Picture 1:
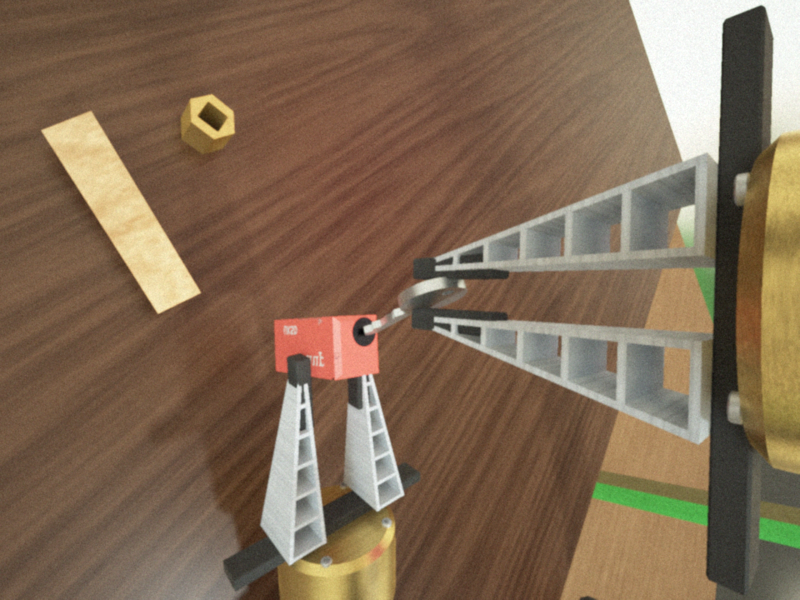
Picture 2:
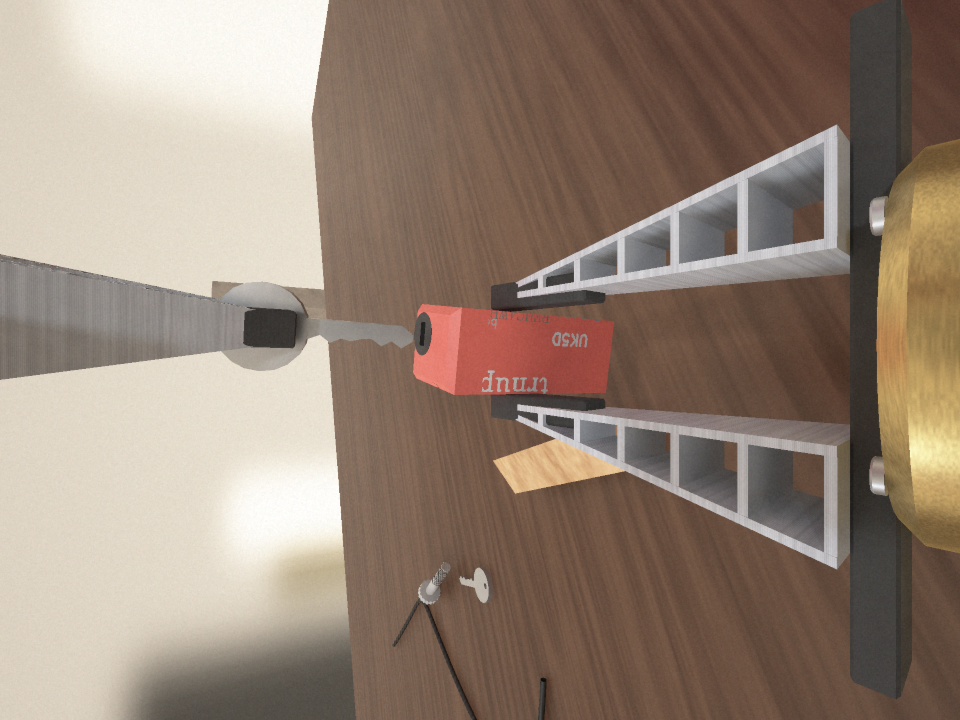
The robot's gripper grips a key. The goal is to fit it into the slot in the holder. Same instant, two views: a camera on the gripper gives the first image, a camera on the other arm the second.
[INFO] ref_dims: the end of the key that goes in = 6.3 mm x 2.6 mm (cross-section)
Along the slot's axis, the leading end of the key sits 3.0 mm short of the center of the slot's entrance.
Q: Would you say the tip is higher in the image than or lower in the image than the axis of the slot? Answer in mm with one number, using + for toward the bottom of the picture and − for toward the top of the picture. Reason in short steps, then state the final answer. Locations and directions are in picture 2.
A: Tip at x=412, y=338, slot at x=422, y=333
Gap along the axis ≈ 3.0 mm
Pushed straight in, it lands at x=422, y=338
Its miss has a component of 4.7 px toward the bottom of the picture
Scale that way ≈ 3.53 px/mm
Offset = 4.7 / 3.53 = 1.3 mm
Final answer: 1.3
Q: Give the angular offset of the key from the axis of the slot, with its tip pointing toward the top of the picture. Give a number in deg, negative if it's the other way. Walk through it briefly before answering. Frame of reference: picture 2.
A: Tip at x=412, y=338
20 mm back along its center line: x=338, y=332
If it were straight, that would be at x=340, y=334
The difference has a component of 1.9 px toward the top of the picture
At about 3.76 px/mm, that's 1.9 / 3.76 = 0.5 mm
Its back end leans asin(0.5 / 20) = 1° that way, so its tip points toward the bottom of the picture
Final answer: -1
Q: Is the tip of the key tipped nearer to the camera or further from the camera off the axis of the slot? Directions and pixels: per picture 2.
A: nearer
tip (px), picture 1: x=366, y=332
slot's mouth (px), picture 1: x=364, y=331
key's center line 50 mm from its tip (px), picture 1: x=454, y=283
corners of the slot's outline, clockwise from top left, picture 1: x=357, y=328, x=370, y=327, x=370, y=335, x=357, y=336
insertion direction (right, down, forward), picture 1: [-0.66, 0.07, 0.75]
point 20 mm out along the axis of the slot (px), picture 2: x=352, y=329
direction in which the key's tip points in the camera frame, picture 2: [0.98, 0.07, 0.20]
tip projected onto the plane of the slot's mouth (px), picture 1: x=361, y=332
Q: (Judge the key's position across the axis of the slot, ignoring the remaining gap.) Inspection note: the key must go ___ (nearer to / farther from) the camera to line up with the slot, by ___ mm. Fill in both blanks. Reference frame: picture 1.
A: Farther from, 1.3 mm
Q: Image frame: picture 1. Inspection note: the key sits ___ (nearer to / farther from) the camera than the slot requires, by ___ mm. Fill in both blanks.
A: Nearer to, 1.3 mm
